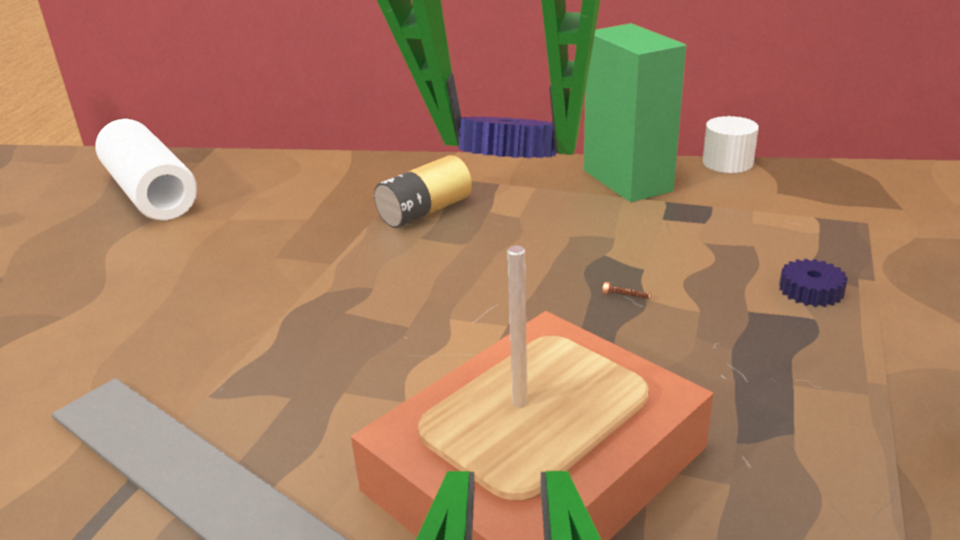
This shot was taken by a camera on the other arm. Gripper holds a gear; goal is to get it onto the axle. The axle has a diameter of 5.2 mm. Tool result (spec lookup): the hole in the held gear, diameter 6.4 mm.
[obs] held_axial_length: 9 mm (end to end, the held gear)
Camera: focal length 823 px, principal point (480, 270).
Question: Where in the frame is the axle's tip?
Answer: (516, 249)
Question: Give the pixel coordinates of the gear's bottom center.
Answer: (507, 152)
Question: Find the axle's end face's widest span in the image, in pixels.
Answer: 17
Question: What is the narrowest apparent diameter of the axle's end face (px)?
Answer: 9
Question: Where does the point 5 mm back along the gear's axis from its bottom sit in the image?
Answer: (508, 134)
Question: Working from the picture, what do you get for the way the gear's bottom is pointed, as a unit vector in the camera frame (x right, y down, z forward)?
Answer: [-0.06, 0.97, 0.25]
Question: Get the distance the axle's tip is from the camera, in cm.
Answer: 24.6 cm
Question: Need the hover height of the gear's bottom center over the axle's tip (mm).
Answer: 27
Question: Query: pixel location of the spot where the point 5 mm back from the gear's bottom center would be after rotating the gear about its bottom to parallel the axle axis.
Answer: (506, 135)
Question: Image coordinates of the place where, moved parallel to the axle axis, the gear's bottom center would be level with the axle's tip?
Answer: (509, 234)
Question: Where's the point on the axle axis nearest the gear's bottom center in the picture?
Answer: (514, 164)
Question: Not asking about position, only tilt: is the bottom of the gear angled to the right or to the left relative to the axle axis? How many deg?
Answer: 6 degrees left
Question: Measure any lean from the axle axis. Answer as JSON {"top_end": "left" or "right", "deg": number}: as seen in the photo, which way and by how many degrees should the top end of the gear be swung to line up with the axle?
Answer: {"top_end": "left", "deg": 6}
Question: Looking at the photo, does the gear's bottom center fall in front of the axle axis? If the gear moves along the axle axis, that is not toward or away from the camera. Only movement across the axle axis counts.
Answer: no
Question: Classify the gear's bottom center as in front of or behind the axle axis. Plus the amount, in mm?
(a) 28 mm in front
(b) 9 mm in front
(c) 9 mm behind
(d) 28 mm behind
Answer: c
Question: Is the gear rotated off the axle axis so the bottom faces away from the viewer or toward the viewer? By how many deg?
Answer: 17 degrees toward
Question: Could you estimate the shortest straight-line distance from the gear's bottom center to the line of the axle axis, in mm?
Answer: 9
